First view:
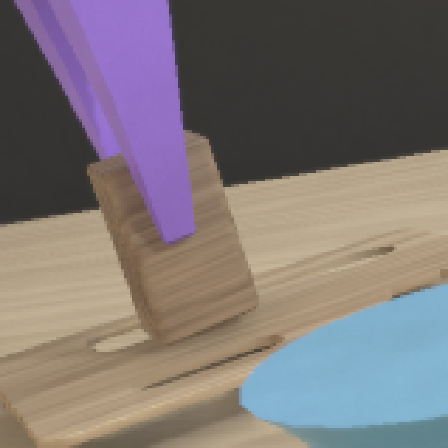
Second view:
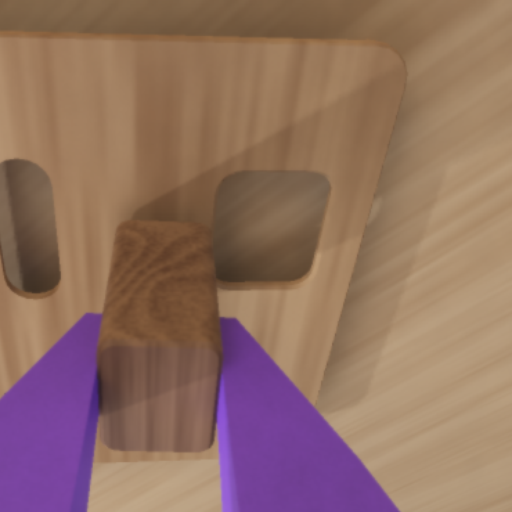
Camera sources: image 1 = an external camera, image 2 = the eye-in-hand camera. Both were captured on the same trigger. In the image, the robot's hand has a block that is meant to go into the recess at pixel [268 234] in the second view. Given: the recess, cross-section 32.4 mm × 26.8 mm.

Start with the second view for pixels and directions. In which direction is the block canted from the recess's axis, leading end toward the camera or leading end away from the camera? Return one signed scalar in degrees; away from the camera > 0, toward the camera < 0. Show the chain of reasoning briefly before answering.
Leading end at (162, 271)
30 mm back along its center line: (160, 348)
If it were straight, that would be at (170, 356)
The difference has a component of 10.1 px toward the camera
At about 3.52 px/mm, that's 10.1 / 3.52 = 2.9 mm
Its tail end leans asin(2.9 / 30) = 6° that way, so its leading end points away from the camera
Final answer: 6
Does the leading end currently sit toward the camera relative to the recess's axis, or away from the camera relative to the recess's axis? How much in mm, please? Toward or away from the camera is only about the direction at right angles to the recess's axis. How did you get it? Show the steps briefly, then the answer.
The second view: leading end at (162, 271), recess at (268, 234)
The first view: leading end at (202, 318), recess at (150, 326)
Let g be the gap along the axis, d the offset away from the second view's camera, and s the offset to the right in the second view
s ≈ -27.1 mm
In the second view it looks 0.1 mm out along the axis: 0.58 g + 0.81 d + 0.12 s = 0.1
In the first view it looks -1.6 mm out along the axis: 0.98 g + 0.09 d + 0.19 s = -1.6
Solving: g = 3.5 mm, d = 1.7 mm
Final answer: away, 1.7 mm
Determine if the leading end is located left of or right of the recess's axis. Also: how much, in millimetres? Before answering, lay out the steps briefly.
Leading end at (162, 271), recess at (268, 234)
Gap along the axis ≈ 3.4 mm
Pushed straight in, it lands at (161, 263)
Its miss has a component of 110.8 px left
Scale that way ≈ 4.08 px/mm
Offset = 110.8 / 4.08 = 27.2 mm
Final answer: left, 27.2 mm
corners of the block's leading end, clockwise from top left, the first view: (144, 329), (235, 291), (261, 307), (165, 347)
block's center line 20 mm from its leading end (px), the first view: (178, 247)
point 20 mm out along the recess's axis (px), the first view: (132, 256)
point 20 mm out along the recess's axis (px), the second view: (285, 284)
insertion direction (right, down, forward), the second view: [-0.07, -0.67, 0.74]
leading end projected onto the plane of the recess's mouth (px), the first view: (205, 330)
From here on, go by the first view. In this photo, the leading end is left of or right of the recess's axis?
right
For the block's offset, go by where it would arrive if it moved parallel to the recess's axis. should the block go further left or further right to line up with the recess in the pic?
further left
